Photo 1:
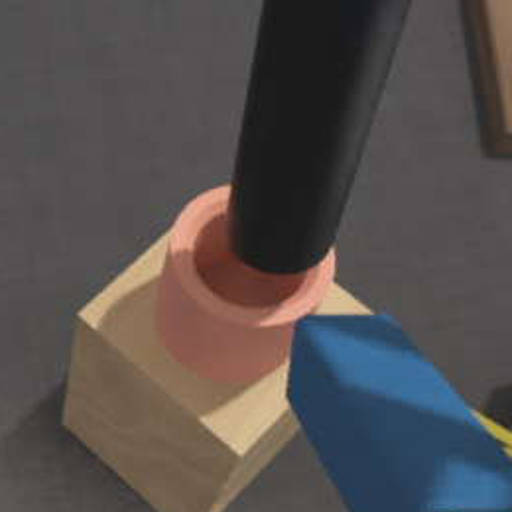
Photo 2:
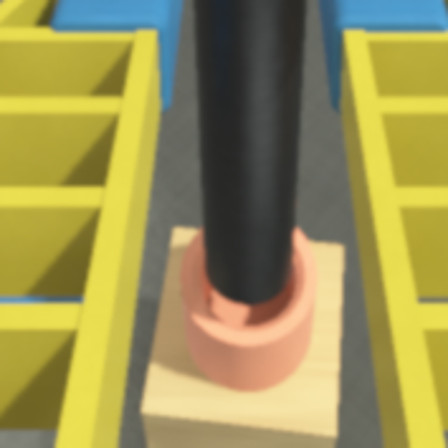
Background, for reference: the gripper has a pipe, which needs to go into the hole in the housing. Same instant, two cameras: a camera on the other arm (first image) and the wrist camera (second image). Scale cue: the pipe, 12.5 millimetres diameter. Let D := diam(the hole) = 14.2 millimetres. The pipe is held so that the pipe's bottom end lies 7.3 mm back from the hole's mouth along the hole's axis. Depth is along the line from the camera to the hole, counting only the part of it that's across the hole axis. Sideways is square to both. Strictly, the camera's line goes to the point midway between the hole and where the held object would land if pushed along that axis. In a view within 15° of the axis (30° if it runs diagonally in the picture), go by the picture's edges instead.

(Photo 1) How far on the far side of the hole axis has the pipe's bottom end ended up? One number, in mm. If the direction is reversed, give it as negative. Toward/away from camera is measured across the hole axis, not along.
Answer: 0

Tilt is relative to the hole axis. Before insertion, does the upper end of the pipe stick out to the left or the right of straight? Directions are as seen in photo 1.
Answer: left

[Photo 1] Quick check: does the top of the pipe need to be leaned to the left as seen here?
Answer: No.

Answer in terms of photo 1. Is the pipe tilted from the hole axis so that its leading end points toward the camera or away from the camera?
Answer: Toward

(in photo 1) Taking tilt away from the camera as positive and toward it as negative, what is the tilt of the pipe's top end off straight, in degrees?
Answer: +1.6°
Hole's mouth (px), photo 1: (252, 252)
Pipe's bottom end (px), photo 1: (278, 229)
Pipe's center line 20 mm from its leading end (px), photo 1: (306, 117)
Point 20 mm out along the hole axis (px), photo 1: (290, 158)
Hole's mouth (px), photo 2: (248, 273)
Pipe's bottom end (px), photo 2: (248, 262)
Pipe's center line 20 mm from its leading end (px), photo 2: (249, 173)
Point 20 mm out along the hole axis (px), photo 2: (248, 202)
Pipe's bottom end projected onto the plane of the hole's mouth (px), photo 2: (248, 286)
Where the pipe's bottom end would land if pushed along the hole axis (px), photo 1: (265, 260)
